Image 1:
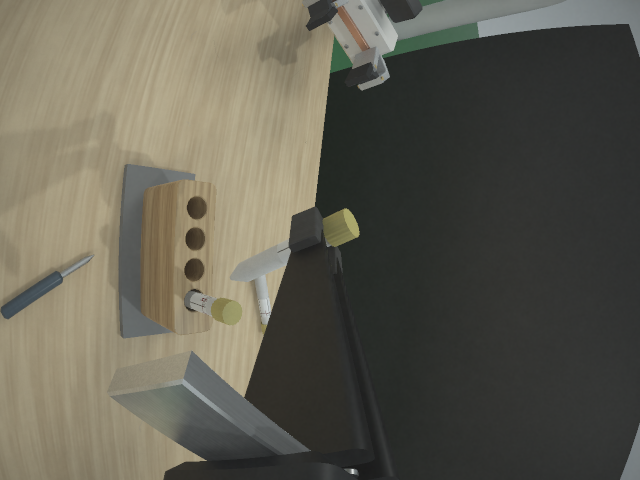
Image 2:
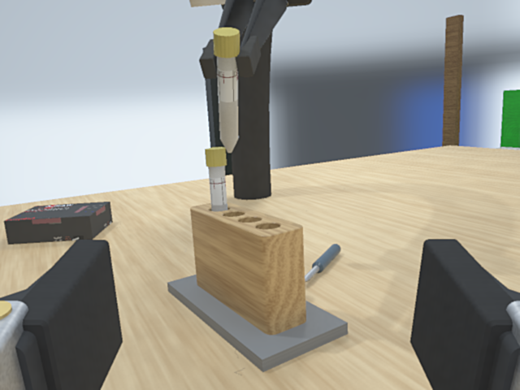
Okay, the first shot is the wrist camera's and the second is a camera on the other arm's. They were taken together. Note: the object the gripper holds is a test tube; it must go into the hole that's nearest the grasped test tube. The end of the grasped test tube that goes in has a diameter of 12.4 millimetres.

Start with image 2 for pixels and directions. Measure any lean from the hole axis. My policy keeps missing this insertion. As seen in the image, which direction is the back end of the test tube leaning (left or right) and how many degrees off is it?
Right, 2 degrees

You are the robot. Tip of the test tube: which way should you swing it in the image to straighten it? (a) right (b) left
a

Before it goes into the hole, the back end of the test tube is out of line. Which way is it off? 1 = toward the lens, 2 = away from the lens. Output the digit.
1

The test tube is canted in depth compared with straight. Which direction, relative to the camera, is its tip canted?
Away from the camera

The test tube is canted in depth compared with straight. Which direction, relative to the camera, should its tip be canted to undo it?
Toward the camera
